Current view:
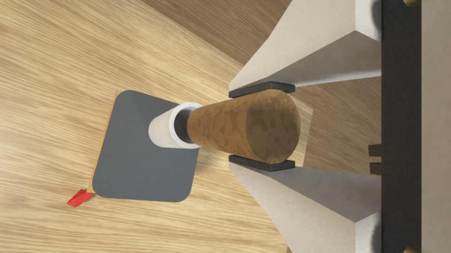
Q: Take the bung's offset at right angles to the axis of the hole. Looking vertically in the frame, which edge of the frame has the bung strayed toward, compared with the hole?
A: The bottom edge
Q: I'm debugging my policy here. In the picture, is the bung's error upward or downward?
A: Downward
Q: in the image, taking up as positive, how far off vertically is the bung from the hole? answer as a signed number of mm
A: -2.1 mm
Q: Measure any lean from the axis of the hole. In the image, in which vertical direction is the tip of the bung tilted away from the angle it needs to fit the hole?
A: Up
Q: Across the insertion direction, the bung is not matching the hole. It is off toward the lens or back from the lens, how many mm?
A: Toward the lens, 1.2 mm.
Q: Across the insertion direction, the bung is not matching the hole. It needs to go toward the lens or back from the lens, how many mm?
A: Back from the lens, 1.2 mm.
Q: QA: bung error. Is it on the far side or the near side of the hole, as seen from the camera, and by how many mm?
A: Near side, 1.2 mm
